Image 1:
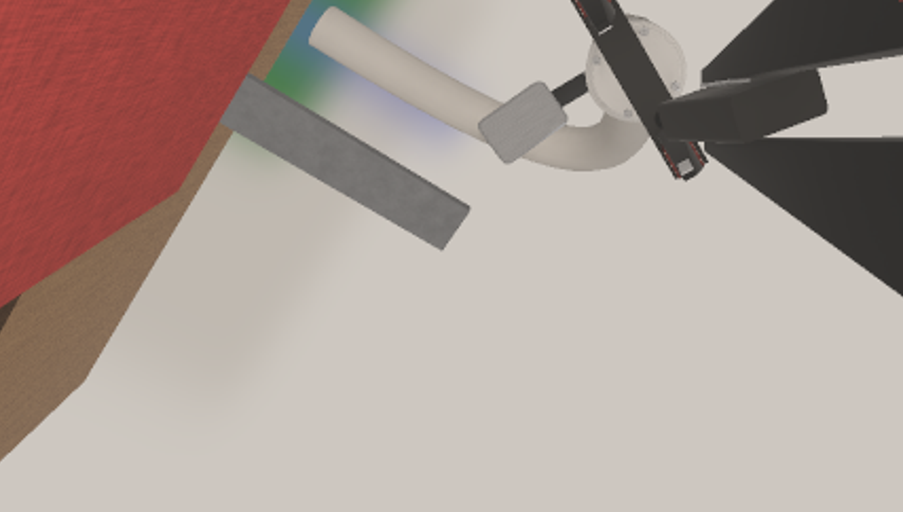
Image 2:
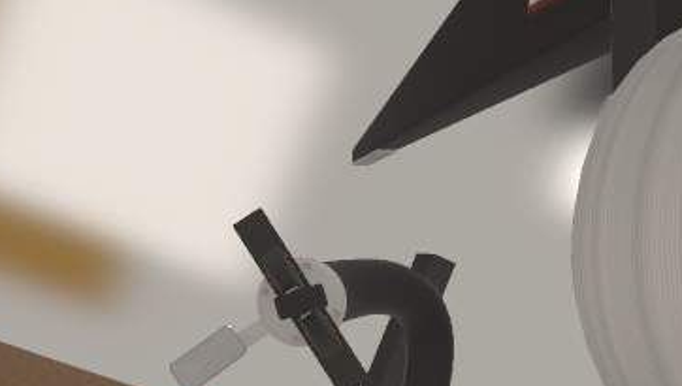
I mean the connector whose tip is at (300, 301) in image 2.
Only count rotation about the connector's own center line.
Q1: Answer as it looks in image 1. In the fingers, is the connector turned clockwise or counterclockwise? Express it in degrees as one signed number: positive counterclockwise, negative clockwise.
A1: 15
